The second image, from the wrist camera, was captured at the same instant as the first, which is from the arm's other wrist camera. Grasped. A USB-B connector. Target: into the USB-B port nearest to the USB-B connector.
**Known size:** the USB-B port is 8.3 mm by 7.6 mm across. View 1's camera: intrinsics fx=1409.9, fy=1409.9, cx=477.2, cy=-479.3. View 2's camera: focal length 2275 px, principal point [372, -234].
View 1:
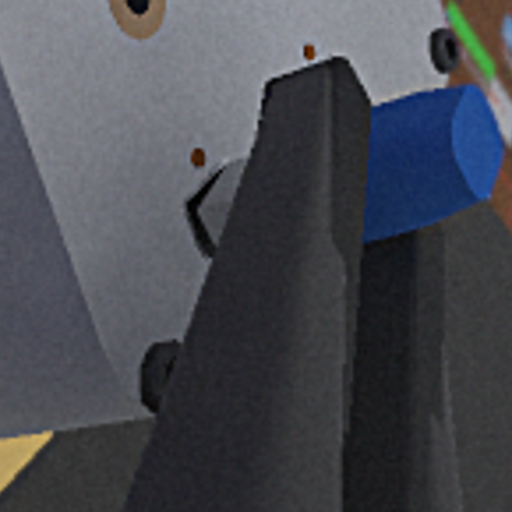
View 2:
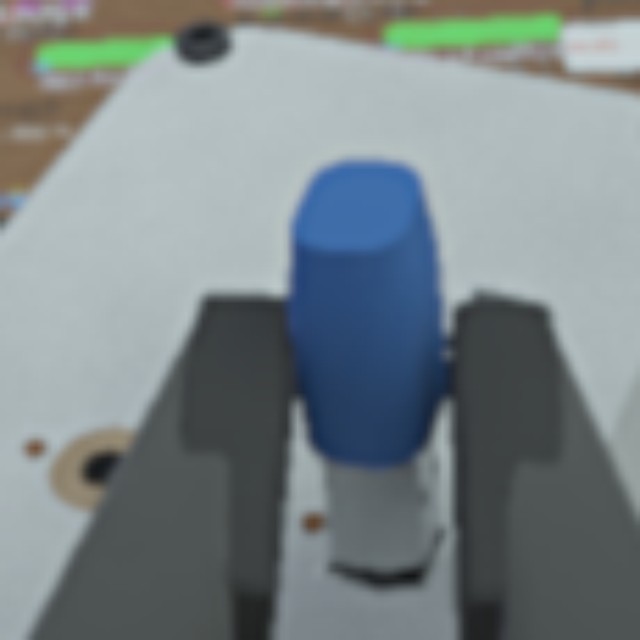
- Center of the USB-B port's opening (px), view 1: [218, 217]
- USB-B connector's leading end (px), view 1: [226, 215]
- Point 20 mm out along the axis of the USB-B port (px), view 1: [374, 183]
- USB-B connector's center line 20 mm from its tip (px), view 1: [384, 168]
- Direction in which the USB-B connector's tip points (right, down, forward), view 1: [-0.87, 0.39, 0.30]
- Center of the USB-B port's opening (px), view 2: [390, 544]
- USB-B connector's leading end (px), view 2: [391, 535]
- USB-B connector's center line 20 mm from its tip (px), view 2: [369, 327]
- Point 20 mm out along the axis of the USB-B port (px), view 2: [373, 350]
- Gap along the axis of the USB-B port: 1.0 mm
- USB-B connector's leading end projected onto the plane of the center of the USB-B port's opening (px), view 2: [391, 544]
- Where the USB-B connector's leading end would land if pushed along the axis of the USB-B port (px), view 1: [219, 217]

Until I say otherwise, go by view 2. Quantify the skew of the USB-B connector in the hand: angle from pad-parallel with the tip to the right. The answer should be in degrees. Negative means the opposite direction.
6

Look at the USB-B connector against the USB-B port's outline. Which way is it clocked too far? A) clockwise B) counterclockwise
B

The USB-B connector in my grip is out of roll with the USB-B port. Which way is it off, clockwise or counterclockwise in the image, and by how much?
Counterclockwise, by 8°.

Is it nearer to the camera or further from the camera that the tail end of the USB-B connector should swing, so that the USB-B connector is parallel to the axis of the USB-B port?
Nearer

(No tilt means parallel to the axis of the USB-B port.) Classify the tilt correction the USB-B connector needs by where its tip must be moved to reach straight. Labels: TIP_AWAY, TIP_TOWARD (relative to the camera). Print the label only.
TIP_AWAY

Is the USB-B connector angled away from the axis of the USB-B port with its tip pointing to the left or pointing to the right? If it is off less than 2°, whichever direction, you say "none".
none
